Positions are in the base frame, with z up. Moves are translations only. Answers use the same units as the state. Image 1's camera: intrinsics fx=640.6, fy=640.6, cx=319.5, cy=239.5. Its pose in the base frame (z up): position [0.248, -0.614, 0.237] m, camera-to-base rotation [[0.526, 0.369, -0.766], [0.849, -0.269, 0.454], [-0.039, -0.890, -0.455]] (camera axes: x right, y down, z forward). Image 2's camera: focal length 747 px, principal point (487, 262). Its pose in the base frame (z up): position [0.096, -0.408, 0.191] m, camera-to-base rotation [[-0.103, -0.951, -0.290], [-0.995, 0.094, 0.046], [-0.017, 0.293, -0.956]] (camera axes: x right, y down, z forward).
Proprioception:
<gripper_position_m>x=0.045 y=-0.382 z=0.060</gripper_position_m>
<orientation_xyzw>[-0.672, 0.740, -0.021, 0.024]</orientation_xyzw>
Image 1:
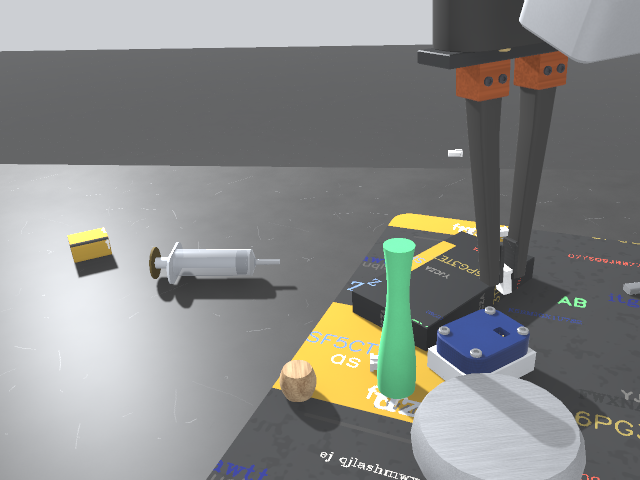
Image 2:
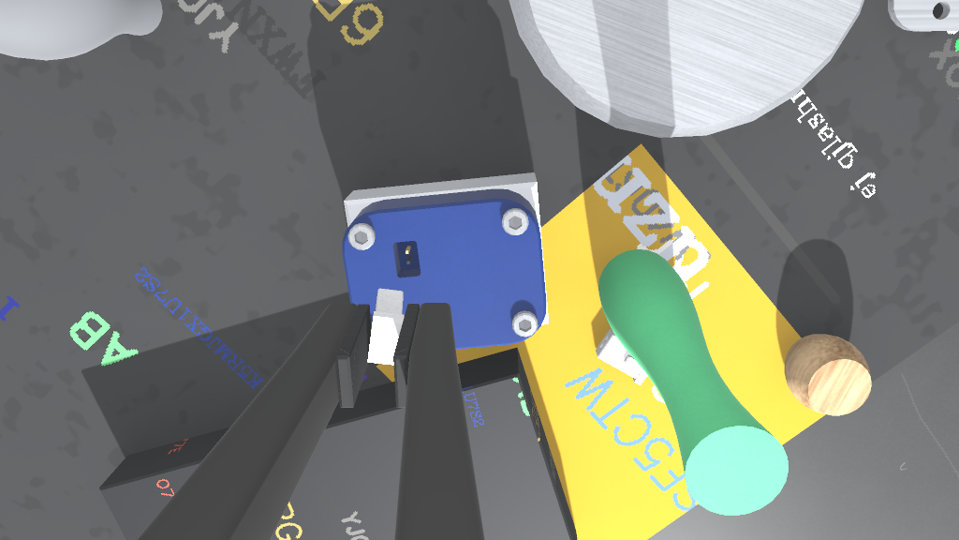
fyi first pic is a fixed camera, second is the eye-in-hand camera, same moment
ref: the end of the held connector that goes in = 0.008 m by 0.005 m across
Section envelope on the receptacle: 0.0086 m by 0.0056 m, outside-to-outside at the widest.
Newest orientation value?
[-0.672, 0.740, -0.021, 0.024]

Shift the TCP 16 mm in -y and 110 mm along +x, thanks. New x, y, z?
x=0.155 y=-0.398 z=0.060

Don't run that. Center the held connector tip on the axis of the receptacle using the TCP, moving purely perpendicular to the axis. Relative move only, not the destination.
x=0.002 y=-0.001 z=0.000
